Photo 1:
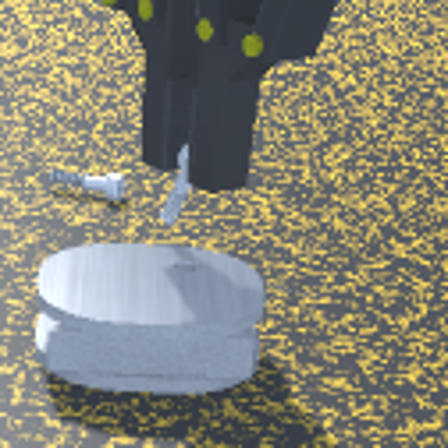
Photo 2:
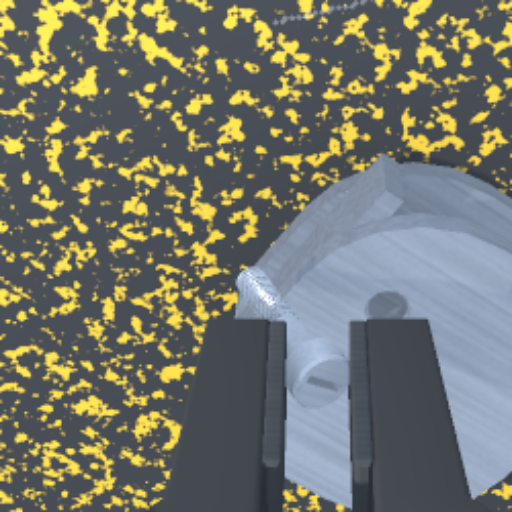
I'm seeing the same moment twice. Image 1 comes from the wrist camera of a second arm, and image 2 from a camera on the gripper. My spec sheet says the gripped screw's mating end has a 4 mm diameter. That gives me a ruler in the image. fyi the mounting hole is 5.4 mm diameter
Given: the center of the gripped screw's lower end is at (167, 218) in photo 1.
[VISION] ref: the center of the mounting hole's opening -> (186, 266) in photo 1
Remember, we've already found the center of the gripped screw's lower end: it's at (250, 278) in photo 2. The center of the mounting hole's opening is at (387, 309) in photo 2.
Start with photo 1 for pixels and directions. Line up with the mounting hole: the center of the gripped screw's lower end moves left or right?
right

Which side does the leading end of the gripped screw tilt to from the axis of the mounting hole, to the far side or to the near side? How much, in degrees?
far side, 21°

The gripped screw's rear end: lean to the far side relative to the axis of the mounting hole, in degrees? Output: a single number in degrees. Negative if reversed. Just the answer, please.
-21

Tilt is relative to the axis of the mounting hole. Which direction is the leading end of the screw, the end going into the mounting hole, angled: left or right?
left

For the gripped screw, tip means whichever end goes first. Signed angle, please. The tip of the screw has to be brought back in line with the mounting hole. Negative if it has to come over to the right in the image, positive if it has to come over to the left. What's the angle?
-16°

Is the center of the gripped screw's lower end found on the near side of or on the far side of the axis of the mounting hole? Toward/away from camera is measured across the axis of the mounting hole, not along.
far side
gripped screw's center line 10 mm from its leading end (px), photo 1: (181, 188)
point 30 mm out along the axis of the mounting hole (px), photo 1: (195, 141)
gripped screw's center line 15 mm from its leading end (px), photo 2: (299, 349)
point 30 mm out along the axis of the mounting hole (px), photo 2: (401, 480)
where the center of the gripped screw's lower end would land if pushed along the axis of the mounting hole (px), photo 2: (251, 259)
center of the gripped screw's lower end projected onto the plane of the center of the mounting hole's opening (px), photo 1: (166, 234)

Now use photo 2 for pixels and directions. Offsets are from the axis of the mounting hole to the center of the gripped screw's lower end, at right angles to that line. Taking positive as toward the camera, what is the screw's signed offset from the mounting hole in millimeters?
+8.4 mm

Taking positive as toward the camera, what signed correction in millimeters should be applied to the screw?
-8.4 mm
